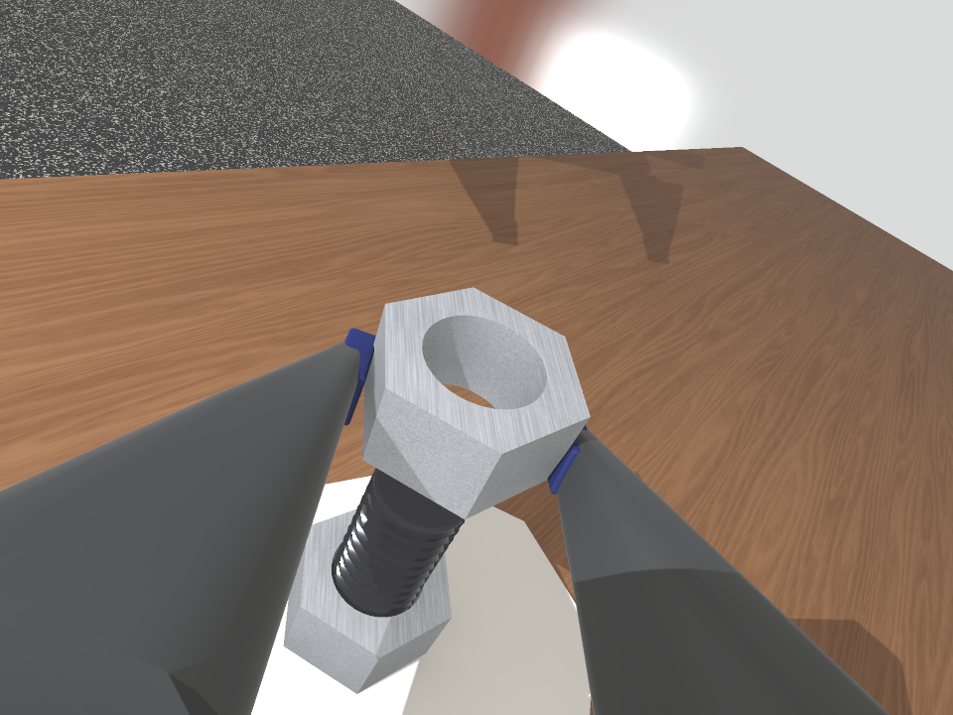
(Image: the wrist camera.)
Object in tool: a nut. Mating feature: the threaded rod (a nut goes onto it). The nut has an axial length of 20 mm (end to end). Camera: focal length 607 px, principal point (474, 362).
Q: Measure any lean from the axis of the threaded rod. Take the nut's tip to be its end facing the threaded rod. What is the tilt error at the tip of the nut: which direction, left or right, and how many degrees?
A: Right, 2°

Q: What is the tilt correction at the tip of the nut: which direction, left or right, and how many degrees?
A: Left, 2°

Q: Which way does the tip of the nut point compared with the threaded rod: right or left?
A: Right

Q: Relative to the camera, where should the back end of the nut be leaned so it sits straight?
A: Away from the camera

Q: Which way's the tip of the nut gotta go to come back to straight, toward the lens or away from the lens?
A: Toward

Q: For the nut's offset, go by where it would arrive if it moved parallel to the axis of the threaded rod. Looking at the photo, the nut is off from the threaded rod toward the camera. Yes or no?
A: No

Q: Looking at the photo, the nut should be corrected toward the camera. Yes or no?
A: Yes
